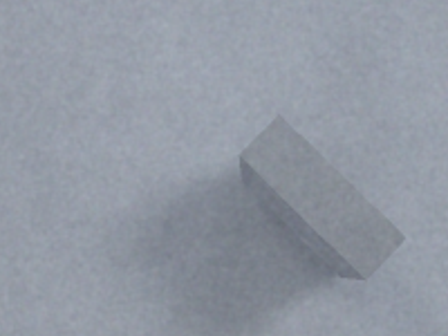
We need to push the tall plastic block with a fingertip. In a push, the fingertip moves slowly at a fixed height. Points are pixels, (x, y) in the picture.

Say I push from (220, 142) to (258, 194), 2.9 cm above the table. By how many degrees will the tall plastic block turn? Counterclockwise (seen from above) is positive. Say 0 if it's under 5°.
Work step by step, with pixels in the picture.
In the picture, it goes mostly down.
The center of mass is at (313, 204).
The push's line passes left of the center of mass.
Pushing down, left of the center of mass, turns it counterclockwise.
Answer: 17
